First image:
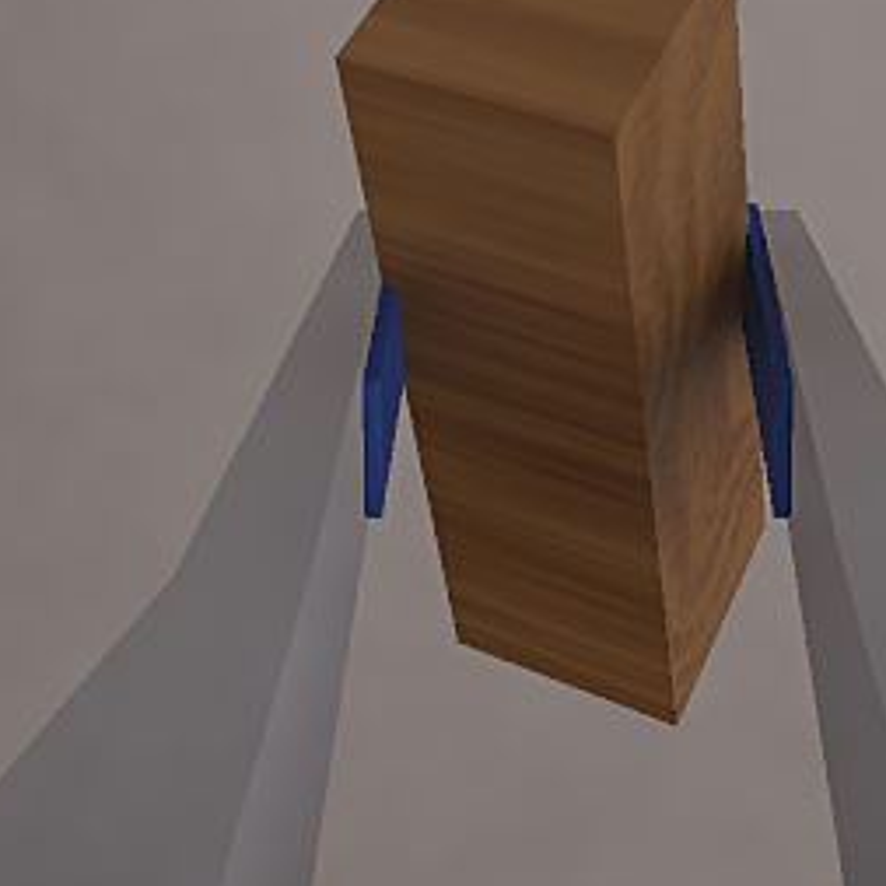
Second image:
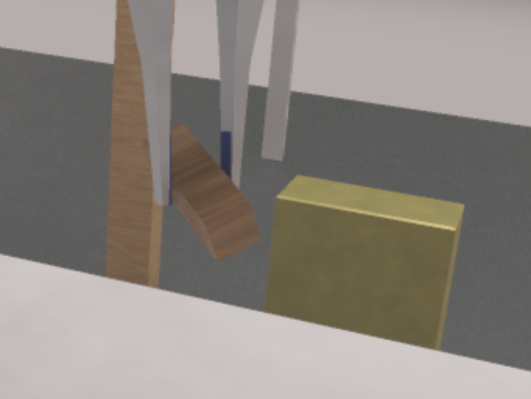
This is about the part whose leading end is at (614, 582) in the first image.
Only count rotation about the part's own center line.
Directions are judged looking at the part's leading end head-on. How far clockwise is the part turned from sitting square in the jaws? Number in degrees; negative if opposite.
-25
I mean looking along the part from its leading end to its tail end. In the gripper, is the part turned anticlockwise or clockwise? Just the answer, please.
anticlockwise
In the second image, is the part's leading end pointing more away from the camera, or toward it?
toward
